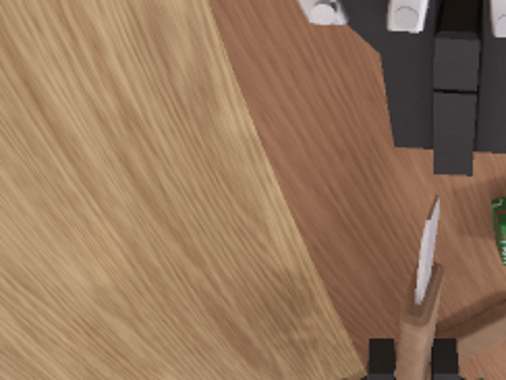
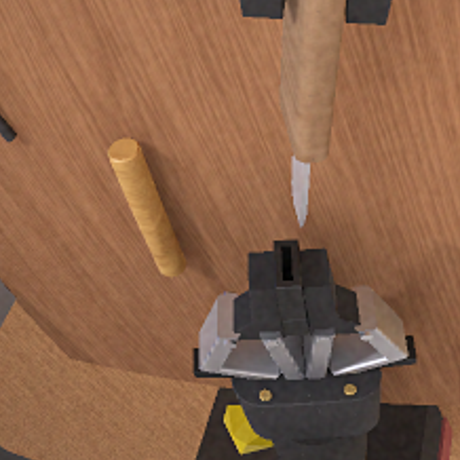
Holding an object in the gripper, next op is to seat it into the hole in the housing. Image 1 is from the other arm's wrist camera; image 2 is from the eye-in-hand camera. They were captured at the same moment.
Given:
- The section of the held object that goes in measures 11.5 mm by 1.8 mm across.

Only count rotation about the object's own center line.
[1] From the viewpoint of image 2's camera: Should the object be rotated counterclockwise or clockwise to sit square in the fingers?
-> clockwise
